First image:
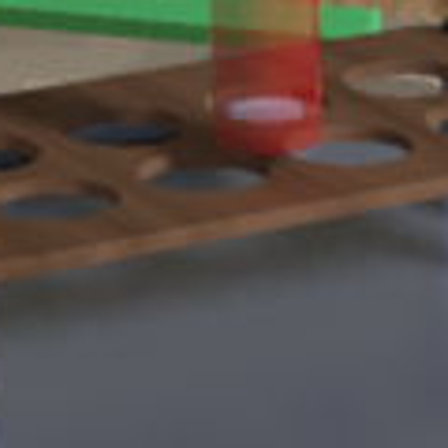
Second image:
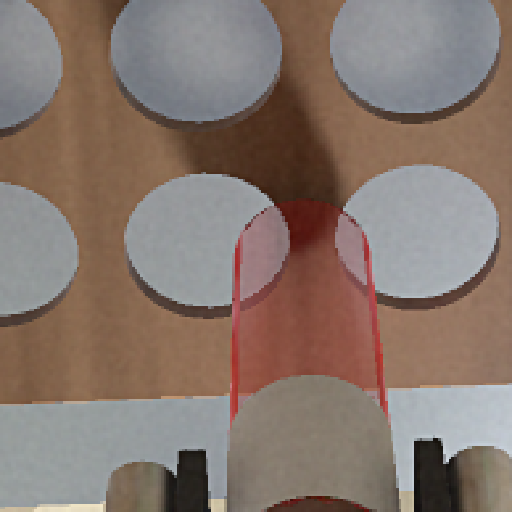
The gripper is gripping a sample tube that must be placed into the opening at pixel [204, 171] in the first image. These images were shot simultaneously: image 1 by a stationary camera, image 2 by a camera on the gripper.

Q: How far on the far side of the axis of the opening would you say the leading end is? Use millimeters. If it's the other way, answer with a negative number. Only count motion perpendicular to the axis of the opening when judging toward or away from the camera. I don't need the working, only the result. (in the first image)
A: 4.3
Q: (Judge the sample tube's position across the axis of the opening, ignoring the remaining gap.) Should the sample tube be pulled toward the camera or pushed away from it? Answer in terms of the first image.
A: pulled
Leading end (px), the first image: (268, 140)
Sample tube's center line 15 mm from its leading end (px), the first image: (264, 10)
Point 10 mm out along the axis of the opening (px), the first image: (201, 84)
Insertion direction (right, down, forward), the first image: [-0.03, 0.88, 0.47]
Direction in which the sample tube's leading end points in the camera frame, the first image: [-0.03, 0.88, 0.47]
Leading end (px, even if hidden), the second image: (302, 253)
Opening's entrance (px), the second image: (206, 247)
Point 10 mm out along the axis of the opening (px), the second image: (203, 311)
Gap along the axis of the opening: 2.1 mm
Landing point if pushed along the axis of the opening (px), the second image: (301, 241)
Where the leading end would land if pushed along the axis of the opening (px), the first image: (268, 158)
